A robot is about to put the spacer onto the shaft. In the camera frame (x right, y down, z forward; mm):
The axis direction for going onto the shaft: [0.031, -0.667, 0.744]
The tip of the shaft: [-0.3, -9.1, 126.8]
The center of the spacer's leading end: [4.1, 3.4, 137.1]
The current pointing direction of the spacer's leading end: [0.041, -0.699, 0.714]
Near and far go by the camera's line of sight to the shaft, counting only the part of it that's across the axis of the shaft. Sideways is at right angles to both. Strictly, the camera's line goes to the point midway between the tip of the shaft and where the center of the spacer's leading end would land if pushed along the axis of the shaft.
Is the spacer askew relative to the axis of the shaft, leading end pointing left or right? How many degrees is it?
1° right
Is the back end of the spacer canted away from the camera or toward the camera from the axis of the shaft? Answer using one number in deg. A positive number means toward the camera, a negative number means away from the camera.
-3
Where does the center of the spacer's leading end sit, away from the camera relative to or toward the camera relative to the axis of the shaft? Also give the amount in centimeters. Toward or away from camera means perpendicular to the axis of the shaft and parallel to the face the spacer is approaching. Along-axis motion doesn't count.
1.62 cm away
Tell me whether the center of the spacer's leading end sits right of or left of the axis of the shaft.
right
